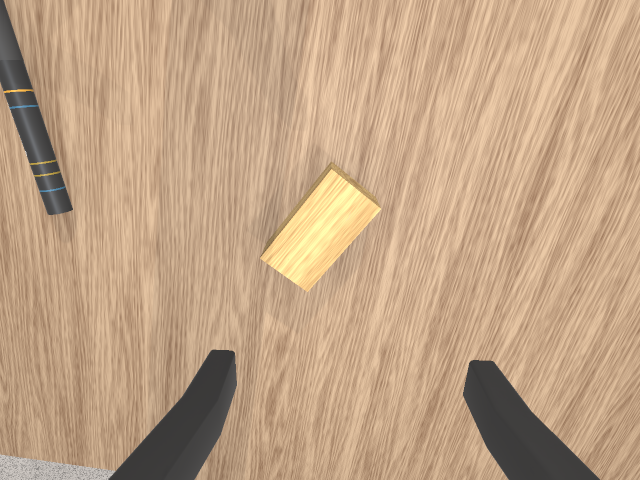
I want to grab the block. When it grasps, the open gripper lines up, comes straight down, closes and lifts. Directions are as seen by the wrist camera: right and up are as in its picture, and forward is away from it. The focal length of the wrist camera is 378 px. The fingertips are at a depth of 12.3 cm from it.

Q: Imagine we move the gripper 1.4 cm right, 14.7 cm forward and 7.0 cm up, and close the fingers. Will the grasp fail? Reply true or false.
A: true

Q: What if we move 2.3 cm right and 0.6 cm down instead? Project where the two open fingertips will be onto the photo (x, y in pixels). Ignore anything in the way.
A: [305, 389] and [536, 398]

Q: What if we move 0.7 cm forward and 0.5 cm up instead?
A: [240, 347] and [458, 355]

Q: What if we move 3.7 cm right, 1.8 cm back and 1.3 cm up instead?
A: [354, 344] and [624, 354]

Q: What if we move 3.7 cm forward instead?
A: [255, 339] and [431, 346]

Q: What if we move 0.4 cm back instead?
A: [233, 373] and [470, 383]

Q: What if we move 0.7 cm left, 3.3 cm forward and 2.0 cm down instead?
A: [237, 389] and [419, 397]

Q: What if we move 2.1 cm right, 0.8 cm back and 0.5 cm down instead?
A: [298, 394] and [545, 404]
